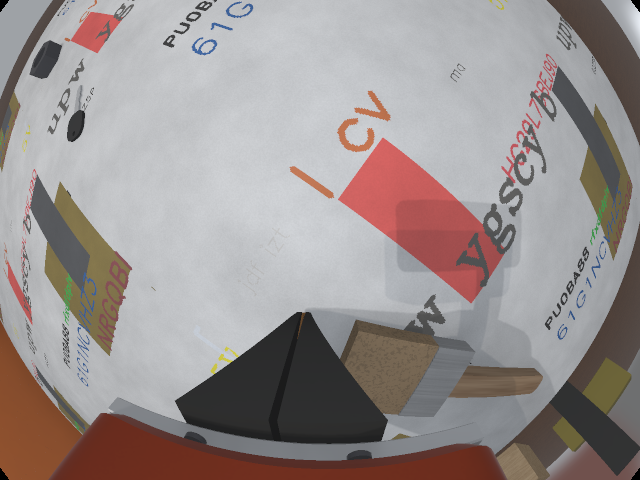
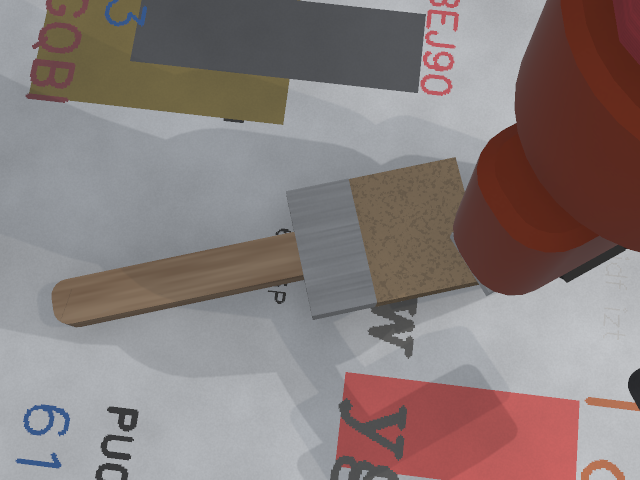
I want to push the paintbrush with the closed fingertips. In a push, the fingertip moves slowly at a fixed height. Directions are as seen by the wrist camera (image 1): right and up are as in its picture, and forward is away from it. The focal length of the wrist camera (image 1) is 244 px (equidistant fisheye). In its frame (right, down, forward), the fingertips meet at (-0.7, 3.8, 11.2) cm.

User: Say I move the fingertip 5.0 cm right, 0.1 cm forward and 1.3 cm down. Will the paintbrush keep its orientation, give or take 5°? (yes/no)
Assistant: no
